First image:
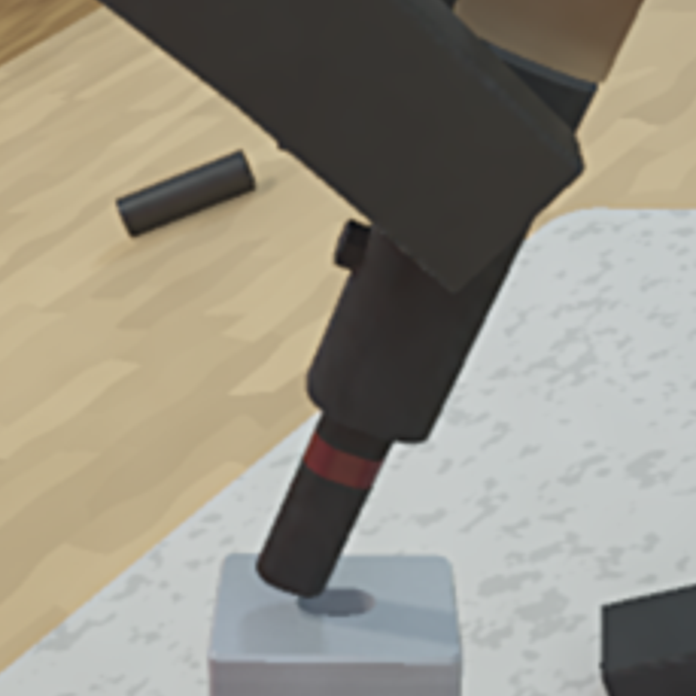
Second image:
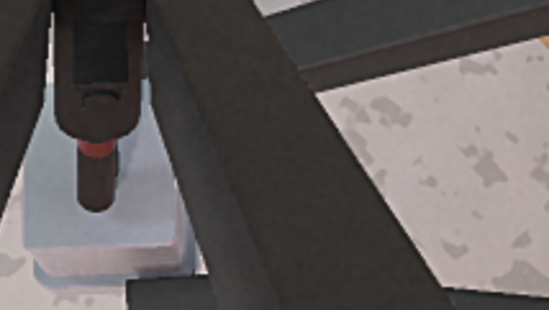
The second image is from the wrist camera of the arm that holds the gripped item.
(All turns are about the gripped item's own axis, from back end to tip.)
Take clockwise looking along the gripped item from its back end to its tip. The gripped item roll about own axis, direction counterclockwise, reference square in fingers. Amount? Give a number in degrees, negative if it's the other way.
1

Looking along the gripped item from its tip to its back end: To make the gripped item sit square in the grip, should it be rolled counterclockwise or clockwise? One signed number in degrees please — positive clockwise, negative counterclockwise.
-1

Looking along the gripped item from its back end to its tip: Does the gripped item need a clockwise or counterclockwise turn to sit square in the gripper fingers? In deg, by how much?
clockwise, 1°
